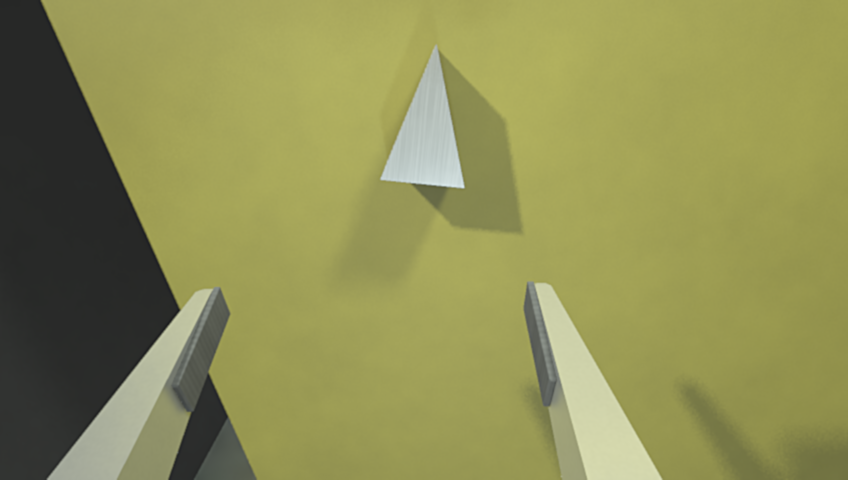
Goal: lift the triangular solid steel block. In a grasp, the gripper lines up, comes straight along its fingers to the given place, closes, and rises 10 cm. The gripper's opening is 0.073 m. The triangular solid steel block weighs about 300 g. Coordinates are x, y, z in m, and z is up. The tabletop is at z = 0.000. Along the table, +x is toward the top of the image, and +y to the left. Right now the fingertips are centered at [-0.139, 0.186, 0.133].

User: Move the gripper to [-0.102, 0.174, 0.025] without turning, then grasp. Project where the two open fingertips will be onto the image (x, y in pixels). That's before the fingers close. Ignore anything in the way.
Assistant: [339, 103] and [514, 99]

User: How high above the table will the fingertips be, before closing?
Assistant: 0.025 m

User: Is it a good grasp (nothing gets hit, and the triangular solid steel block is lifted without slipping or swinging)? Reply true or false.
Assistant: true
